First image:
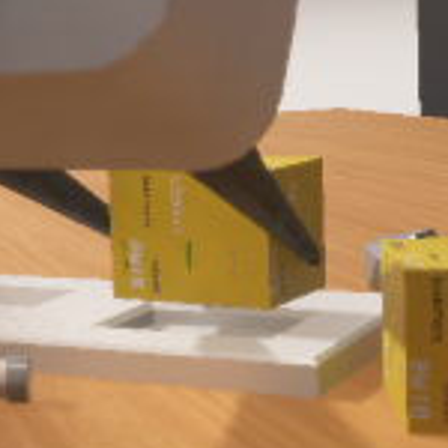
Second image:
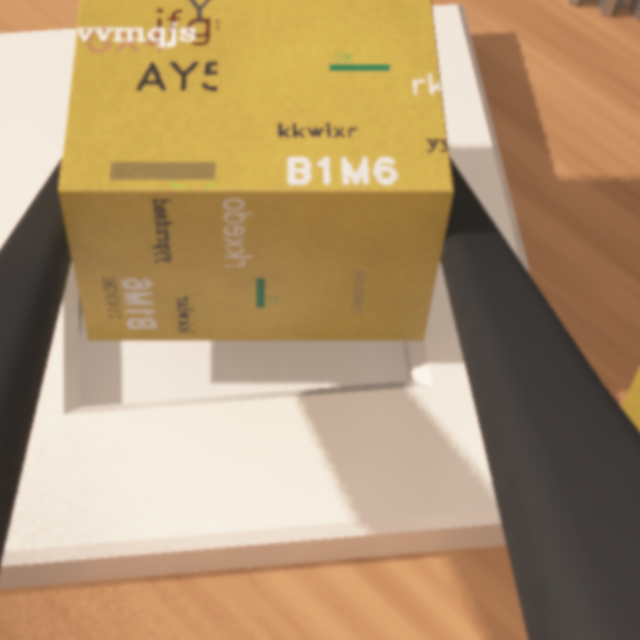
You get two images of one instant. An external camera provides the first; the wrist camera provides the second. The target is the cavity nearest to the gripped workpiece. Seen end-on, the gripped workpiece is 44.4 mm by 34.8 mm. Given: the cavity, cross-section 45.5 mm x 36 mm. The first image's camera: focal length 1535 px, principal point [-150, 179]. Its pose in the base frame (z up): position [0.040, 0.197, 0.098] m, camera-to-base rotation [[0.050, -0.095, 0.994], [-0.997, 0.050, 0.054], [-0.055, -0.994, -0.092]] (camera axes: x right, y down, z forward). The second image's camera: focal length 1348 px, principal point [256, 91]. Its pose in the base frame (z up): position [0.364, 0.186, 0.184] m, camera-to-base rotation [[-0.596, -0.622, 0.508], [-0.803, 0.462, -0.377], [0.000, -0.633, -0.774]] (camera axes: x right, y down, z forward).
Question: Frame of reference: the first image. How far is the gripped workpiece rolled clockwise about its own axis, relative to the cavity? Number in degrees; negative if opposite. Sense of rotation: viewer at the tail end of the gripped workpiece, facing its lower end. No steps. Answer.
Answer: 5
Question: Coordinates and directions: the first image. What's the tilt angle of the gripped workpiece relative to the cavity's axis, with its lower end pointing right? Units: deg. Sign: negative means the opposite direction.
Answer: 0
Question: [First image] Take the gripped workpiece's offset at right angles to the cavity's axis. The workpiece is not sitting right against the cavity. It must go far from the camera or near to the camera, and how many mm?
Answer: Near to the camera, by 1.3 mm.
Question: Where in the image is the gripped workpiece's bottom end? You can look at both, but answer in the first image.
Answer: [219, 293]
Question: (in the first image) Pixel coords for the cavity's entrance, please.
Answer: [206, 318]
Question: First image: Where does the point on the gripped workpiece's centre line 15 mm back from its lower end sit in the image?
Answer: [217, 237]
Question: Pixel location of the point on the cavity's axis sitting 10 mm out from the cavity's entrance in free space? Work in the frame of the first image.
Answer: [205, 281]
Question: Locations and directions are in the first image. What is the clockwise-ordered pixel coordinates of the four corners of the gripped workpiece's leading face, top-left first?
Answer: [113, 298], [174, 278], [325, 288], [270, 310]
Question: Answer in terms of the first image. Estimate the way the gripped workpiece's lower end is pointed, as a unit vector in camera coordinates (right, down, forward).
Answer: [0.06, 0.99, 0.09]
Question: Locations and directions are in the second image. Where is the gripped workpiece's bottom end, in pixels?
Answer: [256, 231]
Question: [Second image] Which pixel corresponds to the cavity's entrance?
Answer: [237, 272]
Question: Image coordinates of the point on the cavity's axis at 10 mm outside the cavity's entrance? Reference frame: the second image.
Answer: [236, 233]
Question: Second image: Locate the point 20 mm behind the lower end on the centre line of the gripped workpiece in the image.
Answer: [256, 145]
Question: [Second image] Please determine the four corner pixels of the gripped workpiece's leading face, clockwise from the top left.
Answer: [106, 133], [405, 133], [423, 342], [88, 342]
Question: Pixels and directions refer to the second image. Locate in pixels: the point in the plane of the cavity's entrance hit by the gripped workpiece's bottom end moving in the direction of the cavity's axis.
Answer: [256, 256]
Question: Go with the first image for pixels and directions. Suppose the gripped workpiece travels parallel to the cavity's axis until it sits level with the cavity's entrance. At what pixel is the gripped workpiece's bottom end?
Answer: [220, 317]
